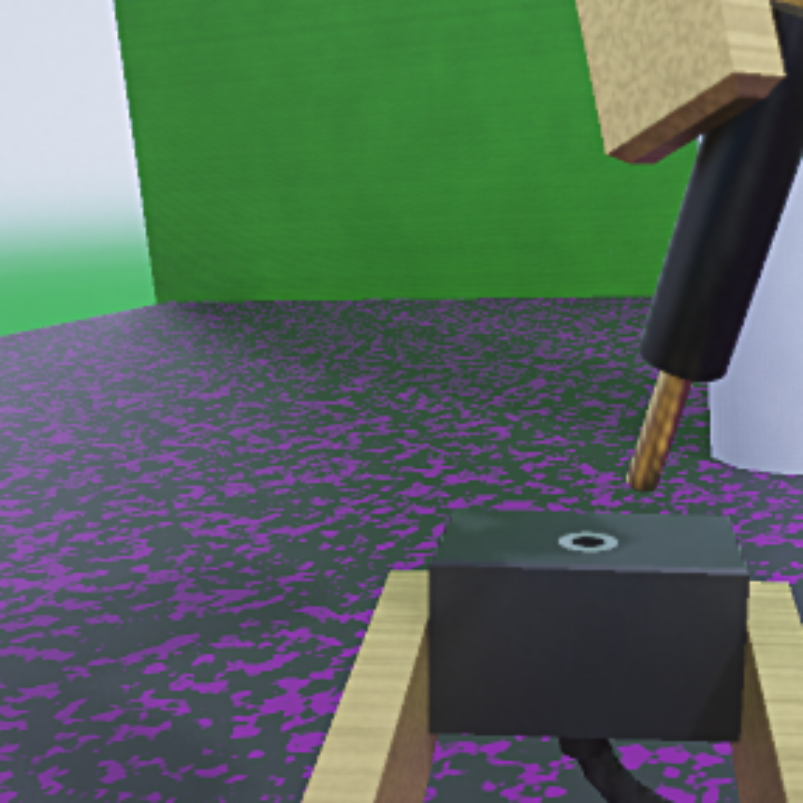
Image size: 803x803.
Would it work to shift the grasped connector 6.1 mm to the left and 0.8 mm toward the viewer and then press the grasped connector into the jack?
No. Swing the grasped connector's tail end 13.2° to the left and 17.3° away from the viewer, pivoting on its tip. Then make that move, and guide it straight in.
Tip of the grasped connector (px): (640, 485)
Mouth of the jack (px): (588, 542)
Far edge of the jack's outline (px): (589, 536)
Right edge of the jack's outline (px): (605, 542)
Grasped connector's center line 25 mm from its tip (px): (700, 304)
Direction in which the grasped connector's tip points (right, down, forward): [-0.25, 0.84, 0.48]

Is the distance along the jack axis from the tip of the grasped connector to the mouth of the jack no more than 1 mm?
No
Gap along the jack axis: 7.2 mm
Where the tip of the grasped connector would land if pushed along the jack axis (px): (638, 541)
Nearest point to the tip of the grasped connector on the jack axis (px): (590, 485)
